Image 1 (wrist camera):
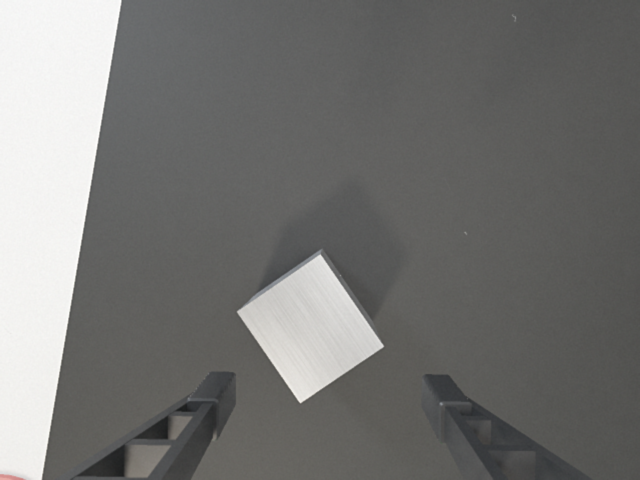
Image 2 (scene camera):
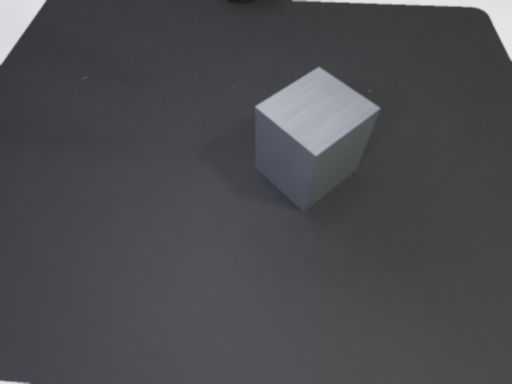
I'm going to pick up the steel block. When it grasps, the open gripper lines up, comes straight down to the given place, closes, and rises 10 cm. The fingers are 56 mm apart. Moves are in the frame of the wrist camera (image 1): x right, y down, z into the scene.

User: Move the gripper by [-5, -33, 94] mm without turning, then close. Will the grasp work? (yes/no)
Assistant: no

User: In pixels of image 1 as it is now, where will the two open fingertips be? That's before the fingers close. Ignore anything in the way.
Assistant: [260, 265] and [371, 265]

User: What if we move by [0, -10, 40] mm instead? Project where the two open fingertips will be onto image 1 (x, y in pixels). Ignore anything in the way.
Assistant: [254, 330] and [398, 331]

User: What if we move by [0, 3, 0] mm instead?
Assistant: [236, 400] and [421, 403]

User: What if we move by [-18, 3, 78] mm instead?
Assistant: [227, 342] and [346, 343]

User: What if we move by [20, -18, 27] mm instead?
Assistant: [304, 316] and [460, 317]
